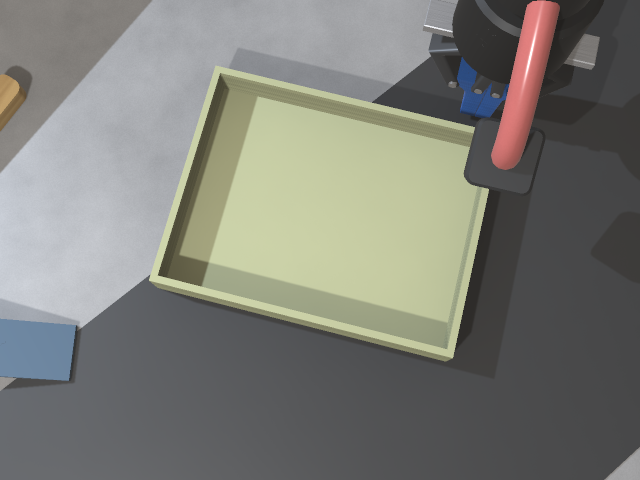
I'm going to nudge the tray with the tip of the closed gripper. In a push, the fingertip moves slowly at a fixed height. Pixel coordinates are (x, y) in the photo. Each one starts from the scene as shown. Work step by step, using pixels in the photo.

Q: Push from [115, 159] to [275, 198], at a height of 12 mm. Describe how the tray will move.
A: Center of mass: [328, 213]
The line of the push goes through the center of mass.
That leaves almost no lever to turn it.
Answer: It slides along with almost no turn.

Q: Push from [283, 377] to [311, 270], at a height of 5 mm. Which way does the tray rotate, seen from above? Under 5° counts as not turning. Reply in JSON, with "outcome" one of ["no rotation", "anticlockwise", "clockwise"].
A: Center of mass: [328, 213]
Looking along the push, its line passes 1 mm left of the center of mass.
That leaves almost no lever to turn it.
Answer: {"outcome": "no rotation"}

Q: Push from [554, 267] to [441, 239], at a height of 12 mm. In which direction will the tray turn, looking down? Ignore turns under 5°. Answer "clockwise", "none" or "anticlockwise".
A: Center of mass: [328, 213]
The line of the push goes through the center of mass.
That leaves almost no lever to turn it.
Answer: none

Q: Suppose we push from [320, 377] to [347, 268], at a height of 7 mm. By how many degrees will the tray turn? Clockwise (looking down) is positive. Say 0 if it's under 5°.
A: Center of mass: [328, 213]
Looking along the push, its line passes 19 mm right of the center of mass.
Pushing on the right turns it counterclockwise.
Answer: -6

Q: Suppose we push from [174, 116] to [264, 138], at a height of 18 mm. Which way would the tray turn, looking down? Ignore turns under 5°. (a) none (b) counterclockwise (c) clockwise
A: Center of mass: [328, 213]
Looking along the push, its line passes 33 mm left of the center of mass.
Pushing on the left turns it clockwise.
Answer: c

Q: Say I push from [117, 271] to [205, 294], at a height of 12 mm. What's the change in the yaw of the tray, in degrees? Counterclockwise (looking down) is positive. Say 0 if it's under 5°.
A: Center of mass: [328, 213]
Looking along the push, its line passes 66 mm right of the center of mass.
Pushing on the right turns it counterclockwise.
Answer: 11
